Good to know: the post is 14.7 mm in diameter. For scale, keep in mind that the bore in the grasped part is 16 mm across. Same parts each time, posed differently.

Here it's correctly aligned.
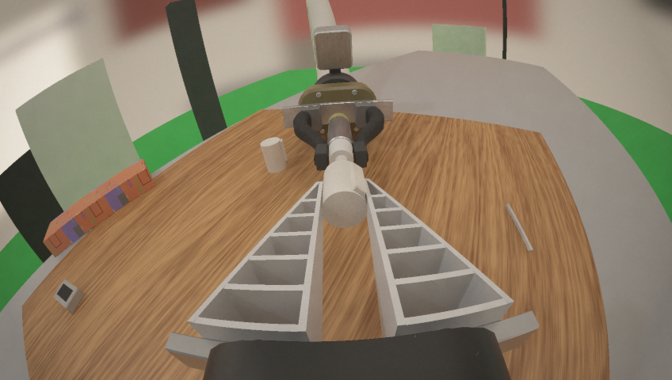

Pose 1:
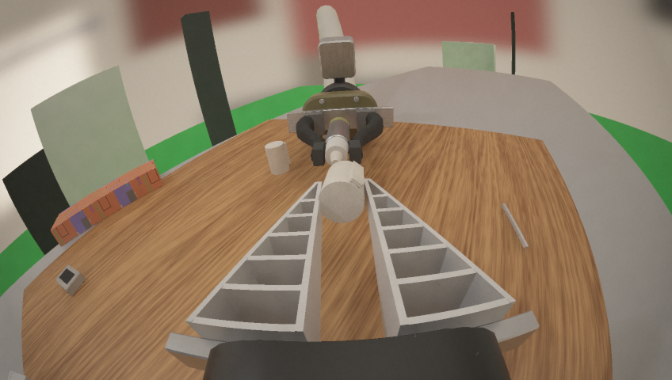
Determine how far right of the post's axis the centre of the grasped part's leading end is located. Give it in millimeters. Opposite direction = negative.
5

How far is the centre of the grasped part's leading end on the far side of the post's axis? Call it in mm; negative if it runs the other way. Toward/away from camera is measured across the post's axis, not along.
2

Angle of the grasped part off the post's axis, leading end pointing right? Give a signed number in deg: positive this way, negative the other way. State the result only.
3.6
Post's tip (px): (335, 163)
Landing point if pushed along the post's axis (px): (345, 166)

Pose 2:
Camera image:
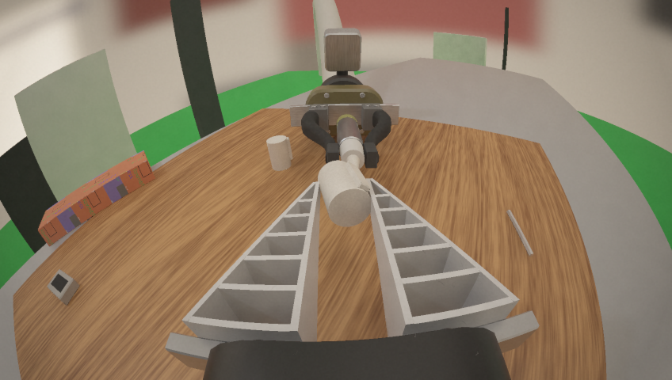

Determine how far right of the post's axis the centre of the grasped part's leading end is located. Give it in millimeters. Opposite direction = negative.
-10

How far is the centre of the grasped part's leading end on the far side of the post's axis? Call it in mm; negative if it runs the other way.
-1

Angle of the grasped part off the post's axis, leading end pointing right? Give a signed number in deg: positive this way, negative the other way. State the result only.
-11.7
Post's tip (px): (354, 169)
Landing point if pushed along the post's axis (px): (335, 169)

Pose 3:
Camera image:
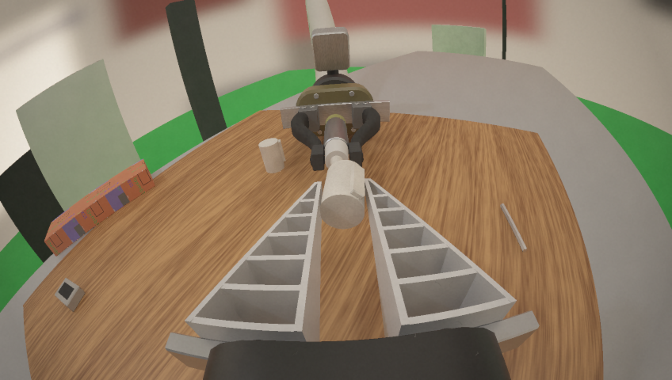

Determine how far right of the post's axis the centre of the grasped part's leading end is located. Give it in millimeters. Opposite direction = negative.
4

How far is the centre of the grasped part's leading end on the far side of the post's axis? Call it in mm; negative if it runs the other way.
-2

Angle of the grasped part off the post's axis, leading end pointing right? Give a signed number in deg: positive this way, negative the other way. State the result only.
5.7
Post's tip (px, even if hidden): (337, 170)
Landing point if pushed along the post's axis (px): (344, 166)

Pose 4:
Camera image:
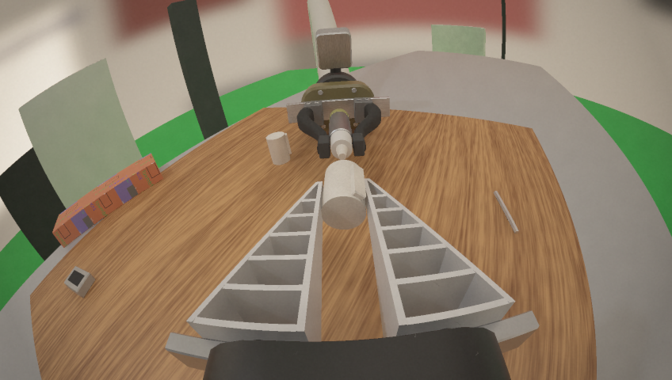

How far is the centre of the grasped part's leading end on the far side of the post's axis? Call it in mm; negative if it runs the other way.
-2

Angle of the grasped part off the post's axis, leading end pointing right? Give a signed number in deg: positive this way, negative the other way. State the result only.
2.6
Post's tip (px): (342, 156)
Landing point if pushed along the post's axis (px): (342, 154)

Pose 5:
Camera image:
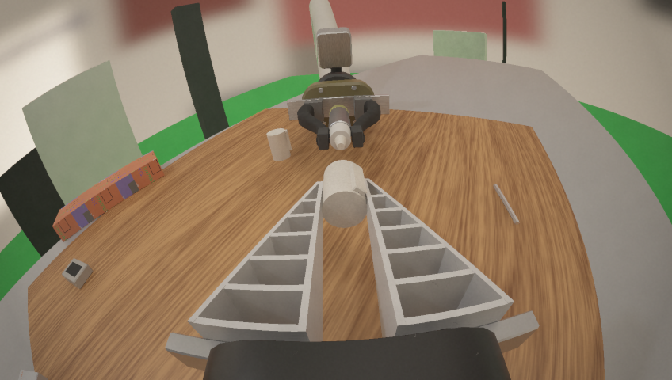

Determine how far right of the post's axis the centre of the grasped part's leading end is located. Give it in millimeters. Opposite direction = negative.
0

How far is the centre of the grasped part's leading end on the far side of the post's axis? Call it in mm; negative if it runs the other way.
4

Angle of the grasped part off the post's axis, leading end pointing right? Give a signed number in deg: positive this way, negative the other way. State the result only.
-0.4
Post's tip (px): (340, 146)
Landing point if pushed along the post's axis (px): (341, 153)

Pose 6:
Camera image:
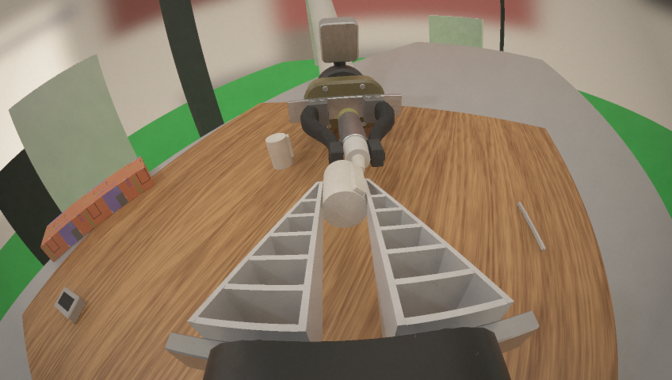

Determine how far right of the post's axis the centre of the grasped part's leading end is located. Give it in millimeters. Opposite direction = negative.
-9

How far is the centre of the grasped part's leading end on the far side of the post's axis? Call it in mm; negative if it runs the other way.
1

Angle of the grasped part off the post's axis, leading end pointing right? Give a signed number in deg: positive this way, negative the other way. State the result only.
0.8
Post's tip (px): (360, 170)
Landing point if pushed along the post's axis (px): (342, 175)

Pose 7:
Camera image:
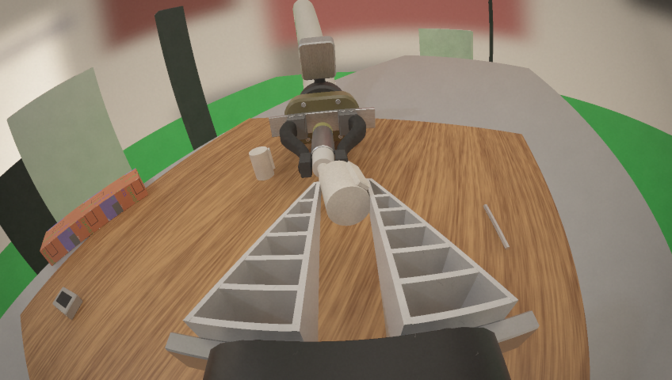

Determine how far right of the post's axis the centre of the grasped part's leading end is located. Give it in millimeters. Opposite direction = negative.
7

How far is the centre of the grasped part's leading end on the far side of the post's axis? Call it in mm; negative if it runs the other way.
-7

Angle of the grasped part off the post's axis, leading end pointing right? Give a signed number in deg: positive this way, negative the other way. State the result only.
-6.5
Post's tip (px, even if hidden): (323, 177)
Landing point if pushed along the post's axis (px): (335, 164)
